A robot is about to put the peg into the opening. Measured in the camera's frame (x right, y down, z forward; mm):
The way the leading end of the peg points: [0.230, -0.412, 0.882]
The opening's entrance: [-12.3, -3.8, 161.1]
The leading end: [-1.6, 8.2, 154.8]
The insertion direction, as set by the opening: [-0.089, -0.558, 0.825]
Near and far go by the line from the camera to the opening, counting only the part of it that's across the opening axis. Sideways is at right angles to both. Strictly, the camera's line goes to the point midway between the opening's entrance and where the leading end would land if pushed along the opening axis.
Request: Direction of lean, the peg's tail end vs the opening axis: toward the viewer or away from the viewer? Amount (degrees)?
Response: toward, 10 deg

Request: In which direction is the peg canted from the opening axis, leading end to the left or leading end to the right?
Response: right

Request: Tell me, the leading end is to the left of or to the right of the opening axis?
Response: right

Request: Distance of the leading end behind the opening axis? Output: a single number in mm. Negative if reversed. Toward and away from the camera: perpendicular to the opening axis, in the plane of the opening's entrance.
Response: 6.9
